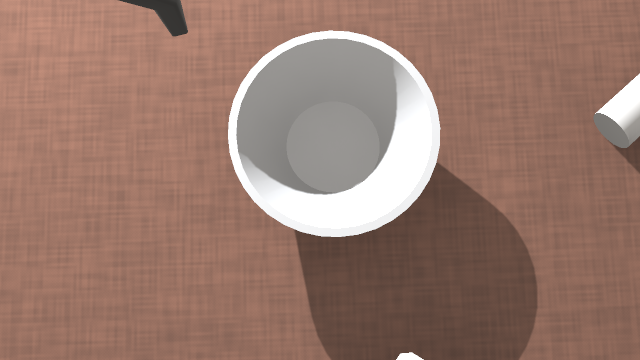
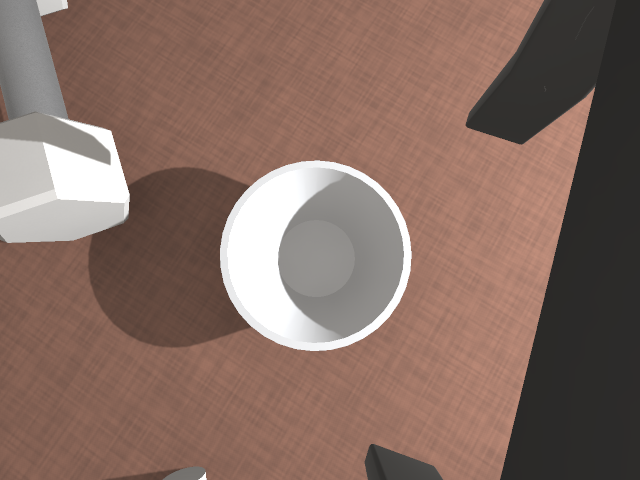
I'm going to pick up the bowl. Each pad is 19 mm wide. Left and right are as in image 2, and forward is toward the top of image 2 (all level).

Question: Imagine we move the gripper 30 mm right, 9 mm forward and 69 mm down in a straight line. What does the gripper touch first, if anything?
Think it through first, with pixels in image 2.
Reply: Path of the gripper's tip: (451, 284) to (459, 270)
Height above the table: 90 mm to 21 mm
Nothing is in the way.
Answer: Nothing
